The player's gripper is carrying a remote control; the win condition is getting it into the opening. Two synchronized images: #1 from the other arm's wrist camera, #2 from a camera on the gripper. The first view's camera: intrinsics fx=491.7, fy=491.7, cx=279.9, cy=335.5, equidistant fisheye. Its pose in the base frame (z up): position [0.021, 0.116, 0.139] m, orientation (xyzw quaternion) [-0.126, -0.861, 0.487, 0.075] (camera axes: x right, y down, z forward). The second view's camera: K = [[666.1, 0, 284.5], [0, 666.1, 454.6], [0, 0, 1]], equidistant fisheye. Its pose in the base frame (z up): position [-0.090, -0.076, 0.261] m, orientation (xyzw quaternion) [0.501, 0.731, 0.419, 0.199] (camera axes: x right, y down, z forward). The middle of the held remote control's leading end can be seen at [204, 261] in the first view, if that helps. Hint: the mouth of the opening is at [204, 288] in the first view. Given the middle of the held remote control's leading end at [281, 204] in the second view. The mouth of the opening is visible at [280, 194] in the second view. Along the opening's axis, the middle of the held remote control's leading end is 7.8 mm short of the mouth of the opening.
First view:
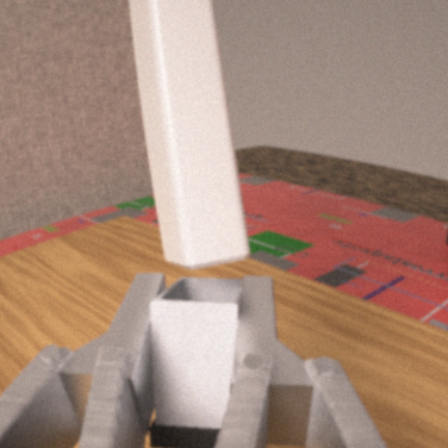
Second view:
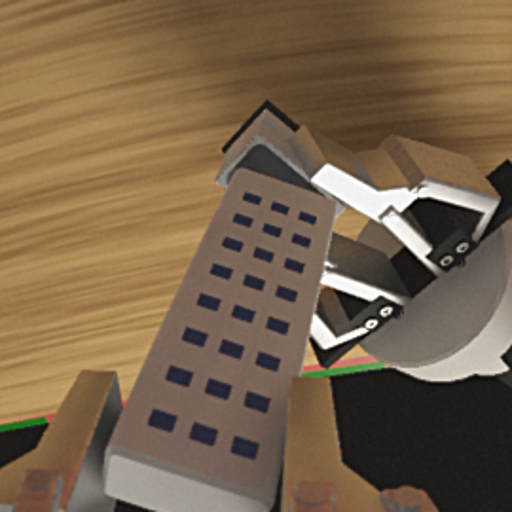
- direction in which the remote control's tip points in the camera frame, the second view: [0.16, -0.77, 0.62]
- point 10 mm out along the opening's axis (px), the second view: [279, 205]
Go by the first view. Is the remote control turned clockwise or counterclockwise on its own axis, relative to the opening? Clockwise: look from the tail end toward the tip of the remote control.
counterclockwise
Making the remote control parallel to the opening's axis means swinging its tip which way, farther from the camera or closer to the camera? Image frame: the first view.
farther
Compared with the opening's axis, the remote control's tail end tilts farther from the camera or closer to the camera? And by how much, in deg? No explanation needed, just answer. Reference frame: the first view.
1.6° farther
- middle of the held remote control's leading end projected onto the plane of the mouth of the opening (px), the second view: [282, 195]
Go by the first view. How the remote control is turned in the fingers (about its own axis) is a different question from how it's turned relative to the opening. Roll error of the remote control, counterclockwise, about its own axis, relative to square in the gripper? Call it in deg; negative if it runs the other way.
-16.9
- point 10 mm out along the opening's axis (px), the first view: [205, 252]
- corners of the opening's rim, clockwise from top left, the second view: [259, 140], [339, 208], [300, 245], [221, 181]
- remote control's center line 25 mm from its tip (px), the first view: [190, 171]
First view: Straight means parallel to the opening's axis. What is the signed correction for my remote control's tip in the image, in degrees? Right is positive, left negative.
-10.3°
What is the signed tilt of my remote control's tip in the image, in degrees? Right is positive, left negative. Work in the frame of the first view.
10.3°
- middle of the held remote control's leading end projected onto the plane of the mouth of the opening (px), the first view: [204, 288]
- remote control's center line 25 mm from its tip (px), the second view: [265, 247]
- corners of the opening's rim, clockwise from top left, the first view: [158, 299], [184, 277], [241, 279], [231, 302]
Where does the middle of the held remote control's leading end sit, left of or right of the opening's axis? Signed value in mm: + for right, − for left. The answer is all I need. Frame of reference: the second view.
+0.5
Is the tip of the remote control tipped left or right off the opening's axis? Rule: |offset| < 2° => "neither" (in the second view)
right
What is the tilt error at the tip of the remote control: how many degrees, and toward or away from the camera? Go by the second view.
8.6° toward the camera
